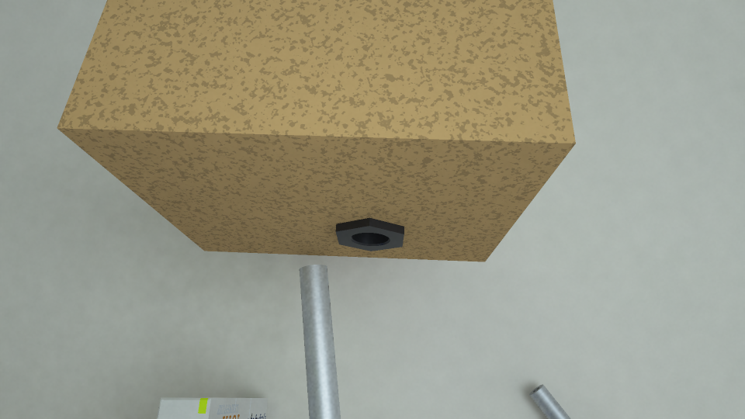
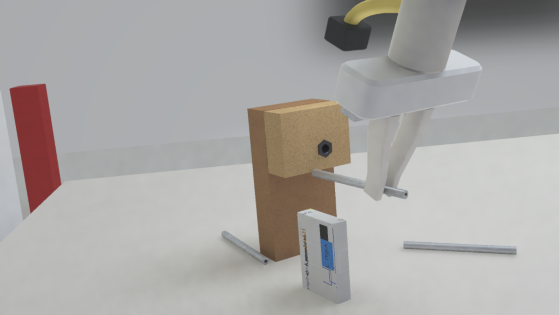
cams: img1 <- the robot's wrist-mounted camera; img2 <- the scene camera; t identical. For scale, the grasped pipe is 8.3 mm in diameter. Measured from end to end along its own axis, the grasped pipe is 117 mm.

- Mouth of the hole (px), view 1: (370, 239)
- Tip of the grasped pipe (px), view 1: (313, 268)
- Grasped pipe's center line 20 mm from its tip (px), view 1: (318, 337)
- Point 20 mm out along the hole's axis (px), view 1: (366, 320)
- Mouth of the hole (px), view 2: (325, 148)
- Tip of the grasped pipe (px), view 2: (314, 172)
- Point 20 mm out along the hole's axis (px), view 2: (337, 151)
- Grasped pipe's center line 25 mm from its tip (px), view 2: (331, 176)
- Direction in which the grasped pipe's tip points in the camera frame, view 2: [-0.66, -0.15, 0.73]
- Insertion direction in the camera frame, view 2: [-0.52, -0.14, 0.84]
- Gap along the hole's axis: 0.19 cm
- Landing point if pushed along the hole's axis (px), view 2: (313, 172)
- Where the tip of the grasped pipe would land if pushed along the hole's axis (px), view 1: (313, 262)
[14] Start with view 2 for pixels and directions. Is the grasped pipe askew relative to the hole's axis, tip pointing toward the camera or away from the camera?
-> Toward
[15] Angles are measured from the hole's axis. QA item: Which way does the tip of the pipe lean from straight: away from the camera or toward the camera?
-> The tip leans 10.0° toward the camera.
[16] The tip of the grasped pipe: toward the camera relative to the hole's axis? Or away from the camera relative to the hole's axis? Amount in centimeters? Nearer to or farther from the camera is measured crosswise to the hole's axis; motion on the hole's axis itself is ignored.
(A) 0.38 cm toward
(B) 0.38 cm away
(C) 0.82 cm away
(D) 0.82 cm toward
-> D
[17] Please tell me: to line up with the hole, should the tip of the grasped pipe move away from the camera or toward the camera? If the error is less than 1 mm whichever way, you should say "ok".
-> Away
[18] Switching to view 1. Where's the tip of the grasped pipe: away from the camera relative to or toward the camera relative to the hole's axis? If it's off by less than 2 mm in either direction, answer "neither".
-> Away
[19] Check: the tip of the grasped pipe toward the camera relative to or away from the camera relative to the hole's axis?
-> Away
